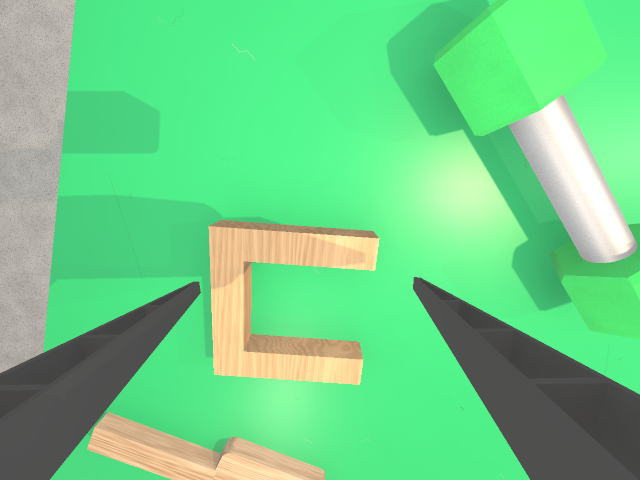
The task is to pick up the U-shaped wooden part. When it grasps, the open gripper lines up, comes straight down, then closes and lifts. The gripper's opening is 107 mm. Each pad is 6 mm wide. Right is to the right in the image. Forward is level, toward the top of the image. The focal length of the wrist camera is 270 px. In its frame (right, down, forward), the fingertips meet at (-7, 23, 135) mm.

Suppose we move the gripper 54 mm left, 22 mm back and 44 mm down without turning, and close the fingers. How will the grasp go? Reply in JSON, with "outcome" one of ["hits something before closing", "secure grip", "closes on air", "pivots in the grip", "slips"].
{"outcome": "secure grip"}

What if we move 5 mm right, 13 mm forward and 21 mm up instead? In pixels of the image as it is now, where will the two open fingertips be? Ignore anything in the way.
(186, 278) and (445, 273)

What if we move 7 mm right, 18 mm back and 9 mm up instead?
(209, 329) and (430, 325)

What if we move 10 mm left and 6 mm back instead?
(182, 298) and (393, 294)

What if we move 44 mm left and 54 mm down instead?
(171, 253) and (324, 250)

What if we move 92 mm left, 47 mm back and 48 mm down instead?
(110, 318) and (256, 316)
